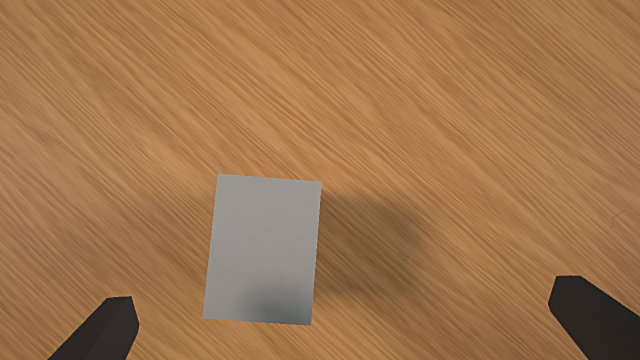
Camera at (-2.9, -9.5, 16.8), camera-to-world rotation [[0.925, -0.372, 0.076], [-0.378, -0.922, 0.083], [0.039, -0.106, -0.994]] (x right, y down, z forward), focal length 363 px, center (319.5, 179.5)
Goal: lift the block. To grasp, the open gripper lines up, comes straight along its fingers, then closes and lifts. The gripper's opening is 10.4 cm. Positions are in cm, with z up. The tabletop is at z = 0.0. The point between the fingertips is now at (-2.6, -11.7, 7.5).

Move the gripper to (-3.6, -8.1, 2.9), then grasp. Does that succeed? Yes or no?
Yes
